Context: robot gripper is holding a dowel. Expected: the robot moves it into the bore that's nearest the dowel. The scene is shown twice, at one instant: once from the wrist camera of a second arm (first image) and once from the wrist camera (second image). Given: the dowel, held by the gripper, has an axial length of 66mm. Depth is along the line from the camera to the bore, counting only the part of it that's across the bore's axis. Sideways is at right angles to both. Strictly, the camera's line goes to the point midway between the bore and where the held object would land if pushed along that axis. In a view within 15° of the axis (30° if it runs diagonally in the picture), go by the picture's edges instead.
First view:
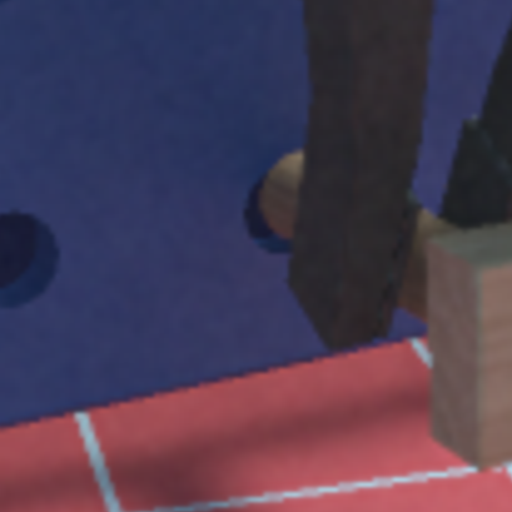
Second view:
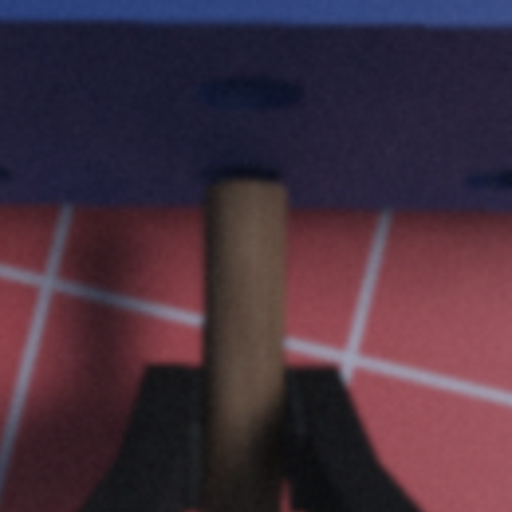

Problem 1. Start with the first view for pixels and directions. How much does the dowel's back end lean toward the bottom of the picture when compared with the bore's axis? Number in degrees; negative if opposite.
0

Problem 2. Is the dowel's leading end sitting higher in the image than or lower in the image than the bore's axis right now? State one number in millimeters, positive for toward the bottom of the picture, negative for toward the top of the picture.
-2.5

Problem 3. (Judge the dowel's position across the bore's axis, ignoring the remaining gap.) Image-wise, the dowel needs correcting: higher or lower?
Lower
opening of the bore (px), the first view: [287, 209]
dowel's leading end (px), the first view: [301, 194]
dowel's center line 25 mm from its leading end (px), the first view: [391, 246]
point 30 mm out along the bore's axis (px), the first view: [395, 273]
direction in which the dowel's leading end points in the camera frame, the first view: [-0.47, -0.31, 0.83]
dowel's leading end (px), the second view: [245, 191]
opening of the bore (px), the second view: [238, 176]
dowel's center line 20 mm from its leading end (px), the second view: [243, 336]
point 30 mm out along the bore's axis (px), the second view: [235, 390]
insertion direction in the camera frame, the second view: [0.01, -1.00, 0.03]
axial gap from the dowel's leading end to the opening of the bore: 2.6 mm
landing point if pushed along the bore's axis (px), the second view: [245, 172]
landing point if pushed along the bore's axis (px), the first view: [292, 189]
